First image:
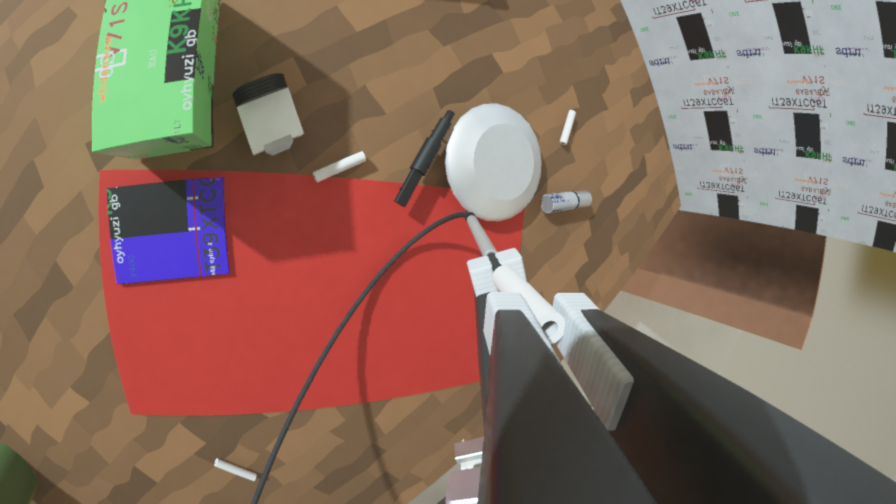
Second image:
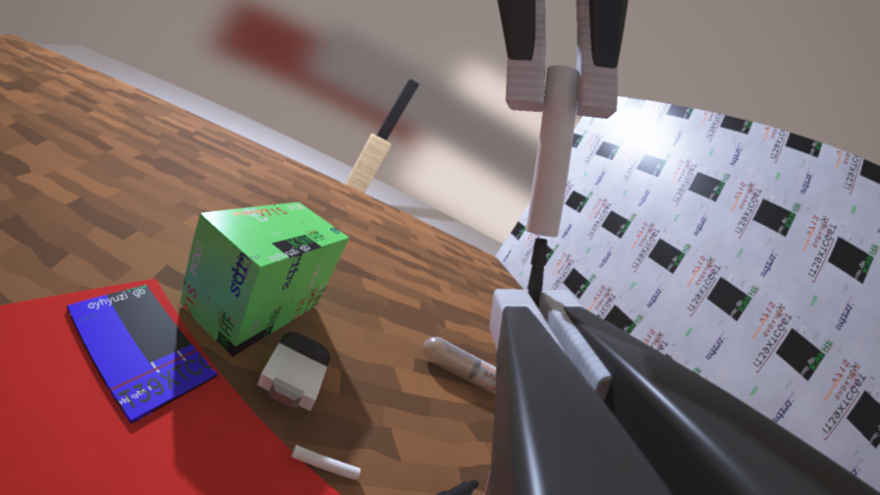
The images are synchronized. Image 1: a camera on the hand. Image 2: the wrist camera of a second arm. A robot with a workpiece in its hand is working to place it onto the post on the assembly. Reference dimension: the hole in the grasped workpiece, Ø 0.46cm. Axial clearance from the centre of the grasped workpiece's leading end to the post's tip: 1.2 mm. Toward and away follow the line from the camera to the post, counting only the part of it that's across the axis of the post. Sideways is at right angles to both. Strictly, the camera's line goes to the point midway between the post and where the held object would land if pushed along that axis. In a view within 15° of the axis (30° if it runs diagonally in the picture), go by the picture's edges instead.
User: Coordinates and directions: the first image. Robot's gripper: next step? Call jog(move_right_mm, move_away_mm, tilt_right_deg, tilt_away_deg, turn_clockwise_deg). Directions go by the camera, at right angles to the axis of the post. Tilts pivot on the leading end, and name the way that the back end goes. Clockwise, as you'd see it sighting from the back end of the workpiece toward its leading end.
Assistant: jog(-0.7, 1.3, -5, 1, 0)
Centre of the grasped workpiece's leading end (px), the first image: (504, 276)
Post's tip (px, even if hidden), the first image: (503, 279)
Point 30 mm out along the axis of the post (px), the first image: (522, 316)
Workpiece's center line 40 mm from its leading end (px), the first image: (543, 322)
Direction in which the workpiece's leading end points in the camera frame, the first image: [-0.11, -0.23, 0.97]
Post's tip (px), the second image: (541, 239)
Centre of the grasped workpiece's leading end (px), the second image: (541, 233)
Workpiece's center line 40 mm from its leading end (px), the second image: (562, 85)
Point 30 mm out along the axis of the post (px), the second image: (551, 122)
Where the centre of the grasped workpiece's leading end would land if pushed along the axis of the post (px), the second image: (541, 238)
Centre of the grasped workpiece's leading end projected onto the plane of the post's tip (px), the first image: (503, 275)
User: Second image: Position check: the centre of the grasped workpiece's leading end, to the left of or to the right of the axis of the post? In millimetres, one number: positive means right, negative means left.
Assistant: 0
